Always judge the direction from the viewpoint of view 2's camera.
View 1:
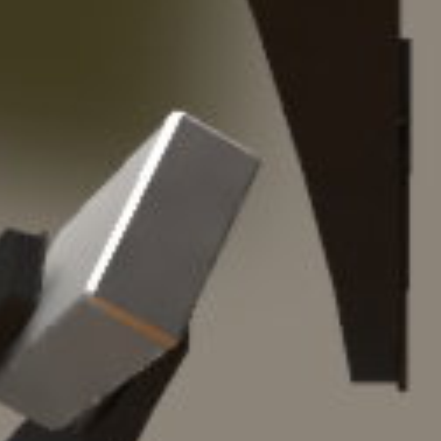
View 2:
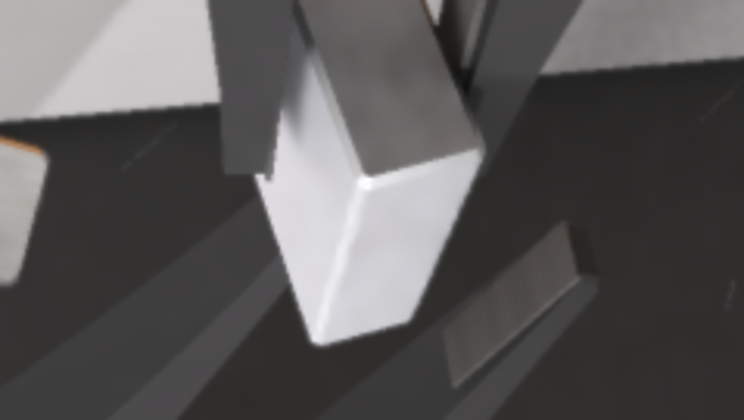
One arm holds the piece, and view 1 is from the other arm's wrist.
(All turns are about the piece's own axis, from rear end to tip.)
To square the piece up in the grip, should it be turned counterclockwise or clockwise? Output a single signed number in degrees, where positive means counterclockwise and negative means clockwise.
-16
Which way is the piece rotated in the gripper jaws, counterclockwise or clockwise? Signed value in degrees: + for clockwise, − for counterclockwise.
-16
